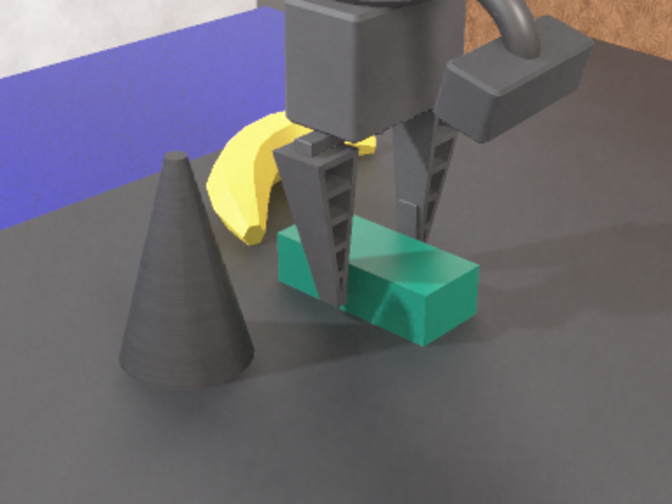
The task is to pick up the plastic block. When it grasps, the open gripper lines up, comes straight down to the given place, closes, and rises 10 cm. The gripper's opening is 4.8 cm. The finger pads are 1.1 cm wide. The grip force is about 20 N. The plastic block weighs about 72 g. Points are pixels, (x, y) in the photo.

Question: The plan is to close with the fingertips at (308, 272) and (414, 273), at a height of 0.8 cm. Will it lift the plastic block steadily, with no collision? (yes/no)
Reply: no
